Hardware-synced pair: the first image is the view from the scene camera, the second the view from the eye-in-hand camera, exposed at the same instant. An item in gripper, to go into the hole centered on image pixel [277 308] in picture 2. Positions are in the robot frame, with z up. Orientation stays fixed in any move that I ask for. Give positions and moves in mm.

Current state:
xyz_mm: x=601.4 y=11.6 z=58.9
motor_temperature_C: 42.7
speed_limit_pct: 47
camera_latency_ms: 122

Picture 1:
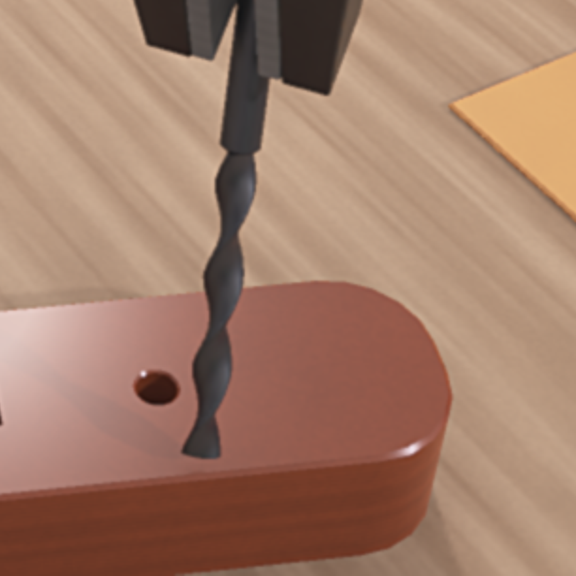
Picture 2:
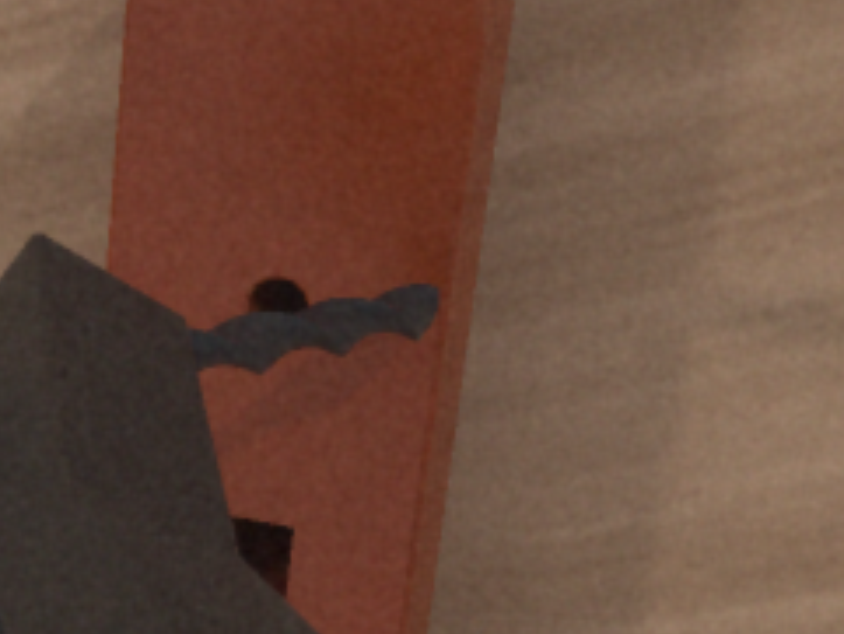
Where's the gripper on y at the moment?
11.6
